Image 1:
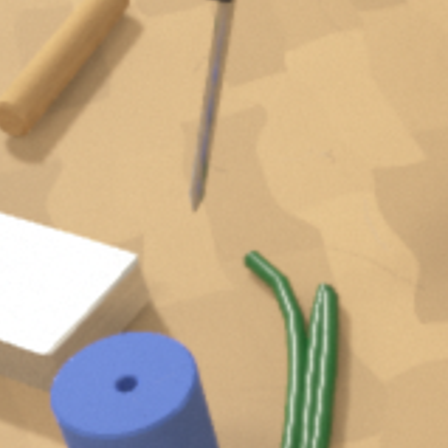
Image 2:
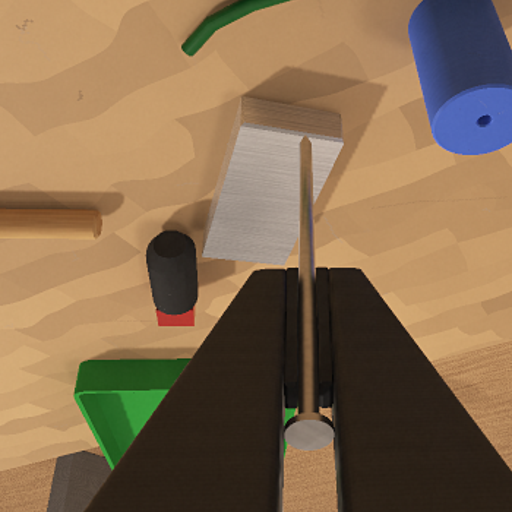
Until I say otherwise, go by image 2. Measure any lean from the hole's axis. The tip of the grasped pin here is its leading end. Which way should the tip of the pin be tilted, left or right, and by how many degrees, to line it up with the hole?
Right, 2 degrees
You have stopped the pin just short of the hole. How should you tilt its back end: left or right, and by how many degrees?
Left, 2°
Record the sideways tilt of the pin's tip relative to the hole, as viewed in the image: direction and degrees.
Left, 2°
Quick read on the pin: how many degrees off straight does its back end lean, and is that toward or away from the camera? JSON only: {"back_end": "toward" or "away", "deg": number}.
{"back_end": "toward", "deg": 18}
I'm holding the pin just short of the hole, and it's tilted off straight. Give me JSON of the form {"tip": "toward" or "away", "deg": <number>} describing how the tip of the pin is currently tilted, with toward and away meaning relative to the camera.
{"tip": "away", "deg": 18}
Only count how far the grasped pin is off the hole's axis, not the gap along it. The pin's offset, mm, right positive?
-40.4 mm
